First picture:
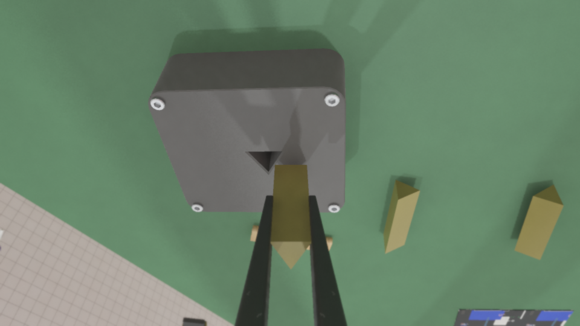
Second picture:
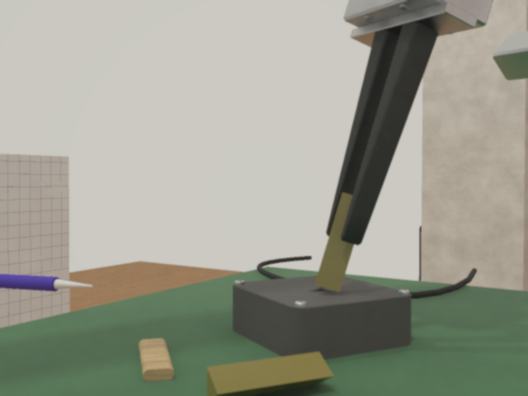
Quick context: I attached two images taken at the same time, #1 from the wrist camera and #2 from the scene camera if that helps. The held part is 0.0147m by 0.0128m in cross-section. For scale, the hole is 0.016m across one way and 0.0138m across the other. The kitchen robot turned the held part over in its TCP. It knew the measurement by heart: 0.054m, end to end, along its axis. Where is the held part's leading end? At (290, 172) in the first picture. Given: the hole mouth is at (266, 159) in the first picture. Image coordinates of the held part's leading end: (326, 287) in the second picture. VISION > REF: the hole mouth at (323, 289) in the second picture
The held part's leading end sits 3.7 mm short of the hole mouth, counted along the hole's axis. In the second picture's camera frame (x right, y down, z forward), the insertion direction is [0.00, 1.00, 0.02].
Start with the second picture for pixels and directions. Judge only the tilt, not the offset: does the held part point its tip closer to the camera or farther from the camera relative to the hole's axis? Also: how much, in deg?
Closer, 5 deg

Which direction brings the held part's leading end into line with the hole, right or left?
Left

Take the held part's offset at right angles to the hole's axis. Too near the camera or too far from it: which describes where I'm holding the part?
Too near the camera.

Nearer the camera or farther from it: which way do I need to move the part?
Farther from it.

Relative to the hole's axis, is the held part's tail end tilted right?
Yes

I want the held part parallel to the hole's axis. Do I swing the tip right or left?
Right
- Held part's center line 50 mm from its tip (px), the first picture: (290, 243)
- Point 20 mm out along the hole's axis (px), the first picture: (260, 192)
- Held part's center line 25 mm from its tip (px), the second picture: (339, 245)
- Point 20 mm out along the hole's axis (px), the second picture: (323, 256)
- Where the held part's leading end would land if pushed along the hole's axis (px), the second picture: (326, 294)
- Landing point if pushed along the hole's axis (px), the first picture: (291, 167)
